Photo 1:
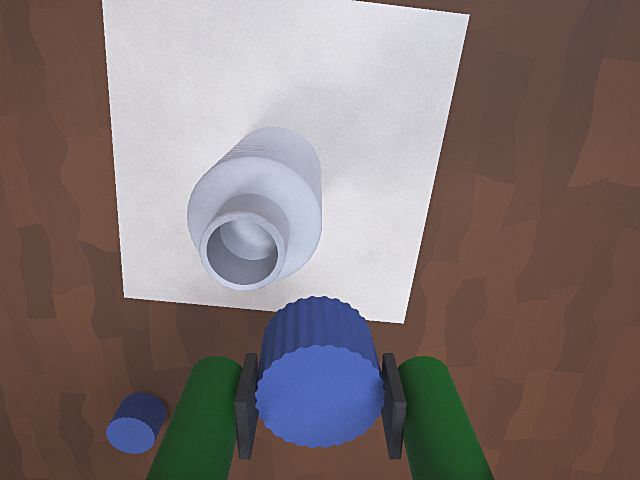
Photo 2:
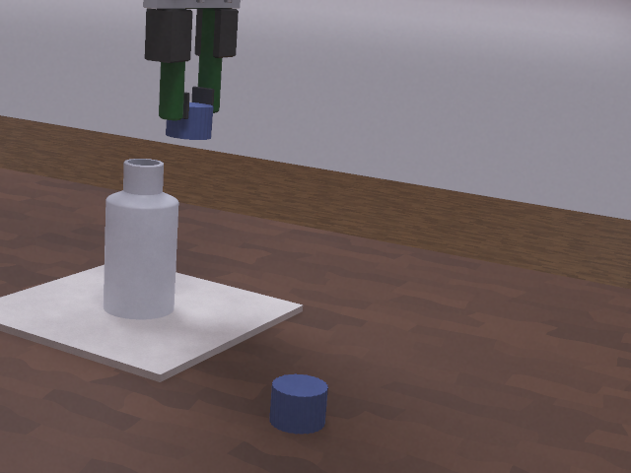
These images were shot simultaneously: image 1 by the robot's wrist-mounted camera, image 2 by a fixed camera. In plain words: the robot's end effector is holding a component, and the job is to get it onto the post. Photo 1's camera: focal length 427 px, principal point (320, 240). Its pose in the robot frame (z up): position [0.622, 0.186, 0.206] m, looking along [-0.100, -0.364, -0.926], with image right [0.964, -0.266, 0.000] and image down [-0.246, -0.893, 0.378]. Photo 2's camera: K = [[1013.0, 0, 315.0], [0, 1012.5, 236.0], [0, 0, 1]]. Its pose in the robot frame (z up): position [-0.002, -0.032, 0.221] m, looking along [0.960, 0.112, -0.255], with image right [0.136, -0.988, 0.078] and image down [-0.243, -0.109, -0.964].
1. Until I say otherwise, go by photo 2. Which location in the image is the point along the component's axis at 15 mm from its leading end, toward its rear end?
(190, 112)

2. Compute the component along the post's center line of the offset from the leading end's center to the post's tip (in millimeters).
16 mm

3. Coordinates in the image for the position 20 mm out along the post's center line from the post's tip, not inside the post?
(145, 129)

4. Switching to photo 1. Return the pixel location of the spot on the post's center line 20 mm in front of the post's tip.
(227, 288)

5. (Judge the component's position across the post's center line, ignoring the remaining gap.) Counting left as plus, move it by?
24 mm

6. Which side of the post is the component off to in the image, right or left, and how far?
Right, 24 mm

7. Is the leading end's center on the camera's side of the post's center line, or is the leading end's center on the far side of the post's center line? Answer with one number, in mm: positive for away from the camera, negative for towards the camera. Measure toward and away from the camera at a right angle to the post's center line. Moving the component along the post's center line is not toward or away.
+14

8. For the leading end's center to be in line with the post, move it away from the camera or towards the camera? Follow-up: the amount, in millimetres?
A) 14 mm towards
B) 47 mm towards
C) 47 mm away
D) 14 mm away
A

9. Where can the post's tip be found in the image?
(242, 253)

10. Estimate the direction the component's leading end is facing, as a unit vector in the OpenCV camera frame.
[-0.04, -0.38, 0.93]

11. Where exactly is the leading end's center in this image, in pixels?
(317, 343)

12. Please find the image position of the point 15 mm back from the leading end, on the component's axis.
(319, 383)

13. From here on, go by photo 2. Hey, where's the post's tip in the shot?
(144, 162)

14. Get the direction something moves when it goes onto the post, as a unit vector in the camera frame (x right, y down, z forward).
[-0.08, 0.96, 0.26]

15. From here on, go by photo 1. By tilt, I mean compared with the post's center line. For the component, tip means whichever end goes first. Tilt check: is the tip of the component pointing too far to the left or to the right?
left

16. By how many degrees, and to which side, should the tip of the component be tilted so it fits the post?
2° to the right

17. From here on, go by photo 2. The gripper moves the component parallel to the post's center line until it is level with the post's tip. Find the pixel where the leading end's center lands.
(187, 161)

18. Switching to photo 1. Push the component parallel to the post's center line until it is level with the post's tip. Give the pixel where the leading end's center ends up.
(317, 310)

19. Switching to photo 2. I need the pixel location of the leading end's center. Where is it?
(188, 136)

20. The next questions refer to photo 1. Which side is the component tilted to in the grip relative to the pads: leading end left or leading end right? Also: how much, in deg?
Left, 3 deg
